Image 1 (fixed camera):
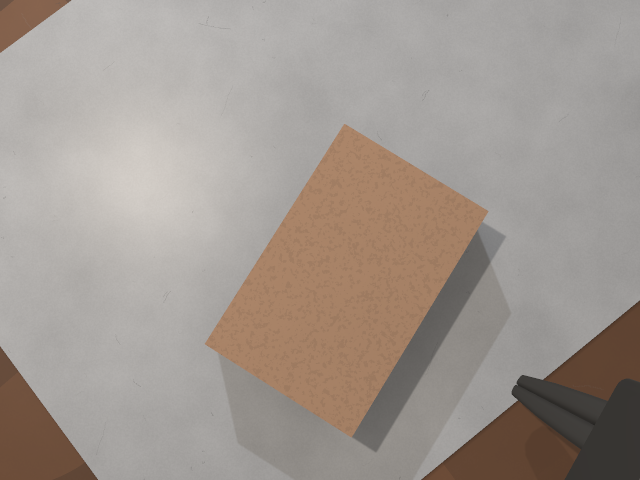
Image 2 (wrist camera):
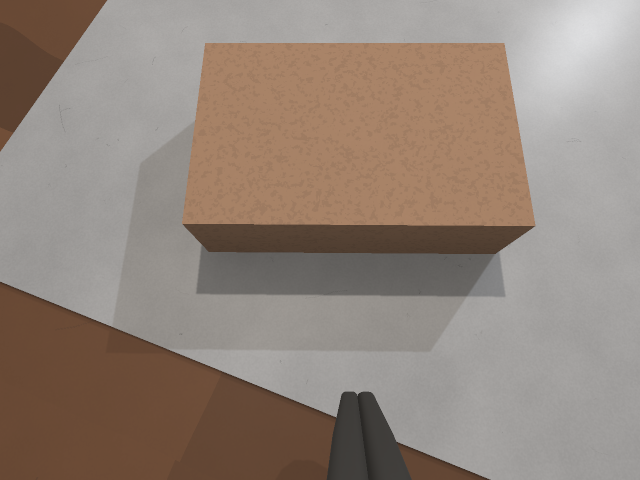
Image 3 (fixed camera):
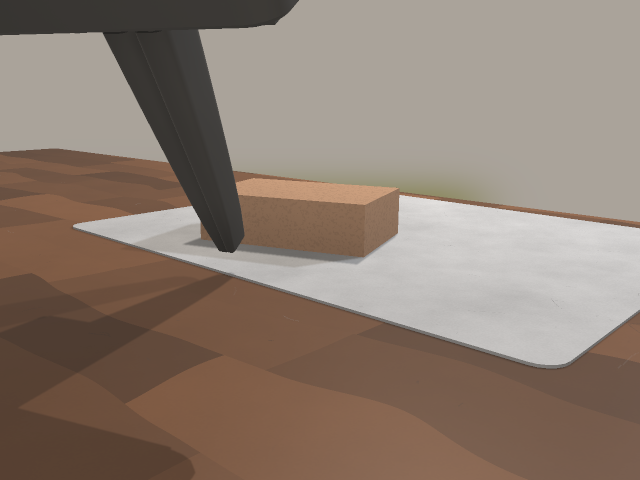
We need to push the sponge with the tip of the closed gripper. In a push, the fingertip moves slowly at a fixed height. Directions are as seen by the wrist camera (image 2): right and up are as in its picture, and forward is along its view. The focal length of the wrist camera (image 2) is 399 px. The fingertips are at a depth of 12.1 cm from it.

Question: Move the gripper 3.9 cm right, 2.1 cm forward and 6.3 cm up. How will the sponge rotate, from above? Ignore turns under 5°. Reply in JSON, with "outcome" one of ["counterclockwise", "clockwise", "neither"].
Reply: {"outcome": "counterclockwise"}

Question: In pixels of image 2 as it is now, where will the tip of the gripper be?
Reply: (460, 208)
